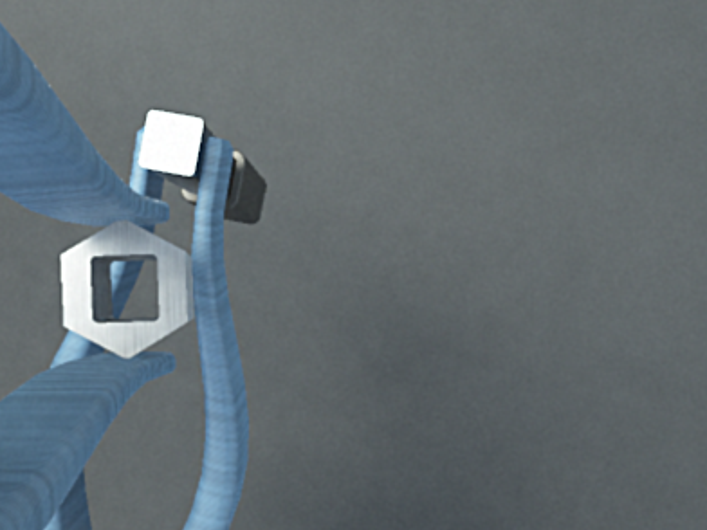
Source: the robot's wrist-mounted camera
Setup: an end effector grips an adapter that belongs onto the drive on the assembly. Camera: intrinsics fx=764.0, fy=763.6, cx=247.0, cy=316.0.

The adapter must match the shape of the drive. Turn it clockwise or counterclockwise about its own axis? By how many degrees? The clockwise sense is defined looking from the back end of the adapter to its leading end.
clockwise, 13.1°

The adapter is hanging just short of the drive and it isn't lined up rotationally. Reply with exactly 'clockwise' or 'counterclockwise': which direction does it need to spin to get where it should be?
clockwise

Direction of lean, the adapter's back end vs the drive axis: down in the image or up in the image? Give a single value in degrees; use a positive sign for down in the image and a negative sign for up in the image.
-3.6

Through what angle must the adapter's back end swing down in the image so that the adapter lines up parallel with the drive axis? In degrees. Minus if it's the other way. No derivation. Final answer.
3.6

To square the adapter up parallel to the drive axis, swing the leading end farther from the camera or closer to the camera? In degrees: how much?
closer, 7.9°

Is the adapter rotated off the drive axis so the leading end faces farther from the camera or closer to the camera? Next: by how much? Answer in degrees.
farther, 7.9°

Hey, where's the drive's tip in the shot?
(170, 142)

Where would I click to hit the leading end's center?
(140, 289)

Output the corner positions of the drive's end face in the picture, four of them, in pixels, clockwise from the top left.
(149, 110), (203, 119), (192, 175), (139, 165)

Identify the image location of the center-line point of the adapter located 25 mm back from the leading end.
(125, 288)

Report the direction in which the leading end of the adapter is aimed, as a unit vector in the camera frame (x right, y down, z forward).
[-0.02, -0.03, 1.00]

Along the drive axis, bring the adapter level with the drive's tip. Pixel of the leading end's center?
(144, 289)

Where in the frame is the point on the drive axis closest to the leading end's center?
(167, 140)

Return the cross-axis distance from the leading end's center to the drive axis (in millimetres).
34.1 mm
